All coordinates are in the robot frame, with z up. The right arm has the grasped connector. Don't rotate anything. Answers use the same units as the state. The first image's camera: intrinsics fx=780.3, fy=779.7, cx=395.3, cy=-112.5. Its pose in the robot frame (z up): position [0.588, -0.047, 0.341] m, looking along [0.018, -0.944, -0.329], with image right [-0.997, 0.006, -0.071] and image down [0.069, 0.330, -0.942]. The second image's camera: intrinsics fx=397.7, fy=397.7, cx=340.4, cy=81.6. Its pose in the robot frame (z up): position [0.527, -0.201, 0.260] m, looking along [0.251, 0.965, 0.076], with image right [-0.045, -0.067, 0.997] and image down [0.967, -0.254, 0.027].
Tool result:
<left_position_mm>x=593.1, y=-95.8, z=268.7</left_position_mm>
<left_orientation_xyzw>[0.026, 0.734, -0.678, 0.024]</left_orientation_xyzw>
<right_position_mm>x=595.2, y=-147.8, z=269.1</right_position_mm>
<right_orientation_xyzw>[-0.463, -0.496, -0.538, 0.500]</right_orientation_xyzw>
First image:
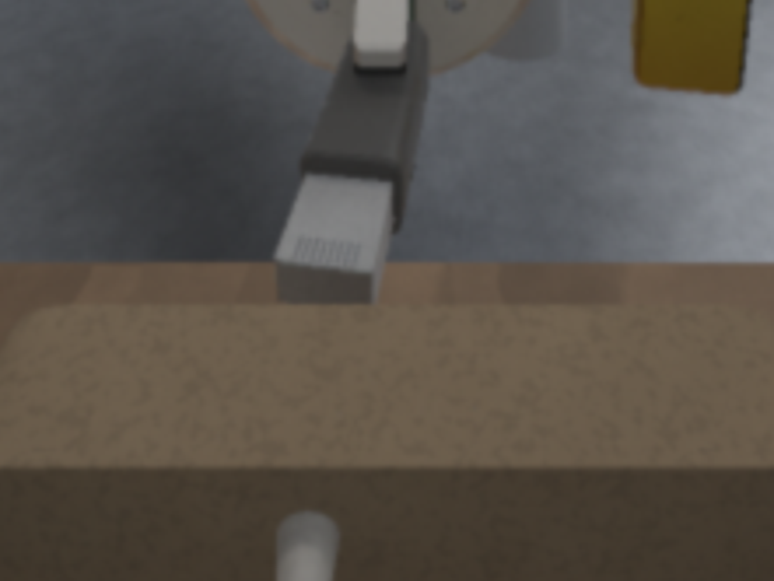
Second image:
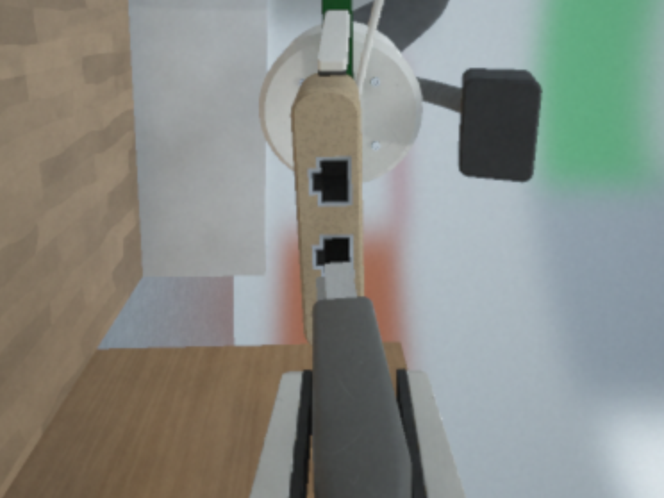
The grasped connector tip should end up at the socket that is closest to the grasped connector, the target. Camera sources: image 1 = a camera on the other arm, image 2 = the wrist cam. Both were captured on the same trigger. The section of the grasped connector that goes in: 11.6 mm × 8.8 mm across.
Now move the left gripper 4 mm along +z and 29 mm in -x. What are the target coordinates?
x=564.1, y=-95.8, z=272.7
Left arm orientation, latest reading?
[0.026, 0.734, -0.678, 0.024]
